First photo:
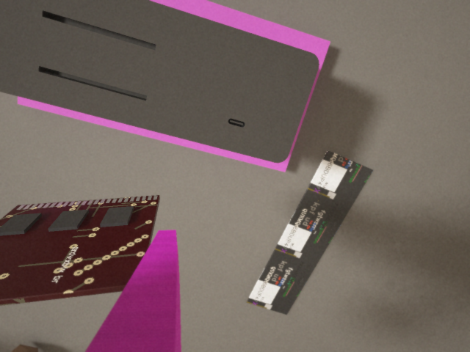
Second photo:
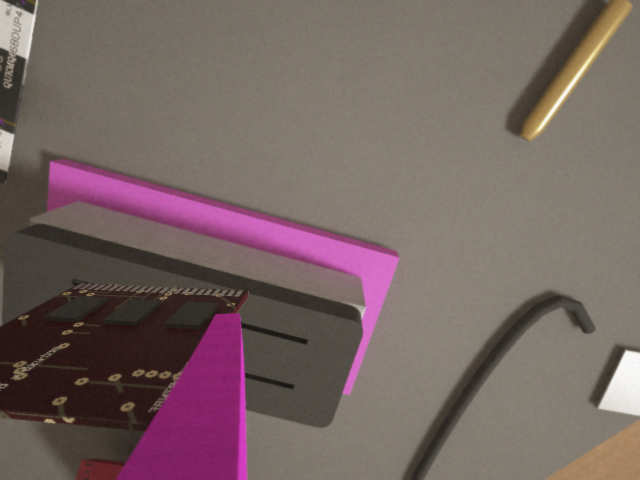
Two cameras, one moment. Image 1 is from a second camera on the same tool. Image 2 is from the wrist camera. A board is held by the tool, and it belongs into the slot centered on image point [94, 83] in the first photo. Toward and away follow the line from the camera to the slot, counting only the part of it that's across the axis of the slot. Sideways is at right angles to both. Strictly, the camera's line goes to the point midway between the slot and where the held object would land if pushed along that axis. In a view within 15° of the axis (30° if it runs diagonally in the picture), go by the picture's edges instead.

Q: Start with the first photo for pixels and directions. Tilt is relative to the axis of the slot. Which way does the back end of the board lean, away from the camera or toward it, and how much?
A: Toward the camera, 4.8 degrees.
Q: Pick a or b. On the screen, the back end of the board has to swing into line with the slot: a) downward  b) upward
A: b
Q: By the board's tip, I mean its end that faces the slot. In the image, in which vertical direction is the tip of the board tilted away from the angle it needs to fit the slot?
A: Up
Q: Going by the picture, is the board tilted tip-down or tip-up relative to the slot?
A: tip-up
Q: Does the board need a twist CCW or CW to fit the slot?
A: It needs a 16.3° twist CW.
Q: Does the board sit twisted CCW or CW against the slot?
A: It sits twisted 16.3° CCW.
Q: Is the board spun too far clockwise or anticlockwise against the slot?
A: anticlockwise
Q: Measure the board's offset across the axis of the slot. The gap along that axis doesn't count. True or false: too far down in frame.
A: True
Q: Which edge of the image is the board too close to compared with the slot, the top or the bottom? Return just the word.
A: bottom
